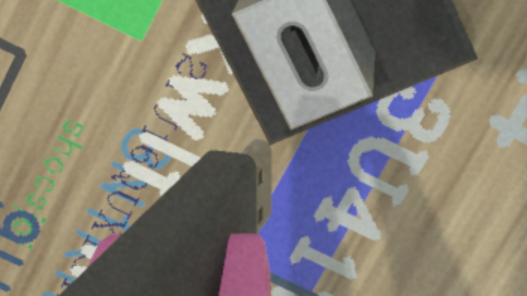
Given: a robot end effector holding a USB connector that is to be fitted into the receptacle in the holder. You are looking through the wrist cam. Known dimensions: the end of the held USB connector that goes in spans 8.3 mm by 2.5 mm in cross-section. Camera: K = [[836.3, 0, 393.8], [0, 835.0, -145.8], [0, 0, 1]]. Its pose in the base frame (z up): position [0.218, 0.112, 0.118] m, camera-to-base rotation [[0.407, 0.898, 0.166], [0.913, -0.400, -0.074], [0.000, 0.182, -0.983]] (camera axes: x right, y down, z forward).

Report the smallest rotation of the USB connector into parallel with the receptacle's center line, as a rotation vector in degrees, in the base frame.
[-9, 11, 0]
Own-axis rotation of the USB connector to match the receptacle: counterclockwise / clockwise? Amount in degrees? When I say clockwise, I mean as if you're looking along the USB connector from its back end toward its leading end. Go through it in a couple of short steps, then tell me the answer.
Across its leading end, its midline runs from [248, 177] to [272, 180]
Matched to the receptacle, that would run from [249, 182] to [271, 175]
So it's rolled about 24° clockwise
So: counterclockwise, 24 degrees
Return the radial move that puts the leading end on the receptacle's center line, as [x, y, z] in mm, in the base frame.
[-0.8, 1.9, 0.0]
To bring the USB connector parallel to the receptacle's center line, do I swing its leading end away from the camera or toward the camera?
toward
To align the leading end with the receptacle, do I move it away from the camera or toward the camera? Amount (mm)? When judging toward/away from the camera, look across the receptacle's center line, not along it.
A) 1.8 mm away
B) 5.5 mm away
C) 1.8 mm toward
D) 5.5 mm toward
C
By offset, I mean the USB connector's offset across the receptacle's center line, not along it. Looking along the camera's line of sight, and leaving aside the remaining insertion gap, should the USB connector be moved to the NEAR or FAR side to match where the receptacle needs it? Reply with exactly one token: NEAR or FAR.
NEAR
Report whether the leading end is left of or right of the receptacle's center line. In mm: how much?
left, 1.0 mm
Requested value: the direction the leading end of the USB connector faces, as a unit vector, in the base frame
[0.18, 0.15, -0.97]
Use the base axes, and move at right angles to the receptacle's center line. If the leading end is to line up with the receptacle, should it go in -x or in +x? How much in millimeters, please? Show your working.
Move right ≈ 1.0 mm, along [0.63, 0.77, 0.00]
Move away from the camera ≈ -1.8 mm, along [0.77, -0.63, 0.00]
x: 1.0 × 0.63 + -1.8 × 0.77 = -0.8 mm
So: -x, 0.8 mm
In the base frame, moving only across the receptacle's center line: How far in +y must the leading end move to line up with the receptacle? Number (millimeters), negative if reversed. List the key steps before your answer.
Move right ≈ 1.0 mm, along [0.63, 0.77, 0.00]
Move away from the camera ≈ -1.8 mm, along [0.77, -0.63, 0.00]
y: 1.0 × 0.77 + -1.8 × -0.63 = 1.9 mm
So: +1.9
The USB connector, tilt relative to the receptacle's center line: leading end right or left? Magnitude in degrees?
right, 14 degrees
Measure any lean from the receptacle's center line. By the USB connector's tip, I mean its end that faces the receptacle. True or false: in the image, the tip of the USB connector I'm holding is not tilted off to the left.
True
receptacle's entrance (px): [302, 56]
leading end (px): [260, 179]
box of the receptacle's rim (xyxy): [280, 25, 324, 87]
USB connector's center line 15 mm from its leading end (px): [191, 263]
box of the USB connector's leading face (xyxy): [248, 138, 272, 219]
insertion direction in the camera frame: [0.00, -0.18, 0.98]
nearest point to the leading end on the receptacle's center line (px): [274, 164]
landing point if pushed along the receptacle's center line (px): [291, 67]
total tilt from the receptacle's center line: 14 degrees
